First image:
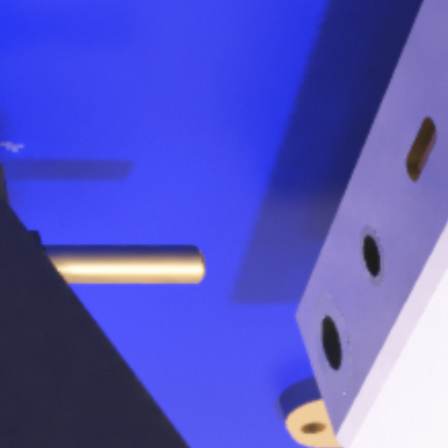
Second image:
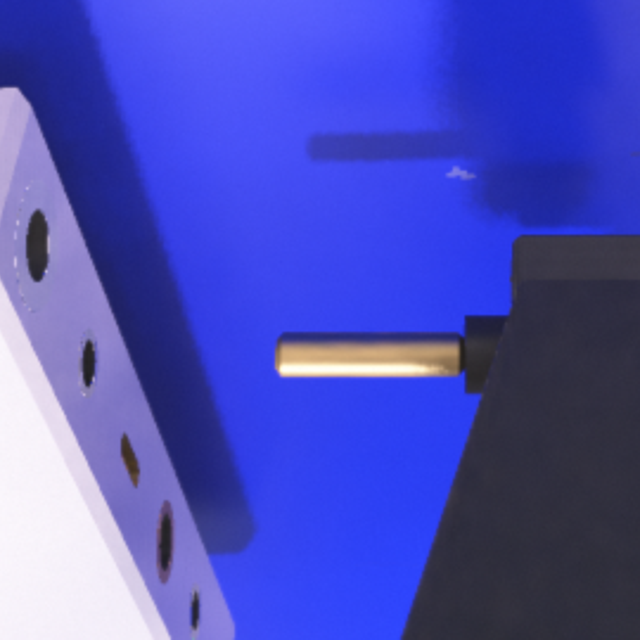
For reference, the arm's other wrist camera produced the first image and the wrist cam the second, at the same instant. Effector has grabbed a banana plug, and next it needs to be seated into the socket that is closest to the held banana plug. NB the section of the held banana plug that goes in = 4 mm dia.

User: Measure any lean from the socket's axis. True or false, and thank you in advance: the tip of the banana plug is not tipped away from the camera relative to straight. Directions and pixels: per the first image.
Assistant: False
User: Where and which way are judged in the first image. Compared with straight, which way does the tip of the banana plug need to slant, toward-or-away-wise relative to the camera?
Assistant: Toward the camera
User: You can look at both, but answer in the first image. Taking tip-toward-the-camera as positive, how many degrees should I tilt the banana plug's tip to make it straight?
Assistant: 4 degrees
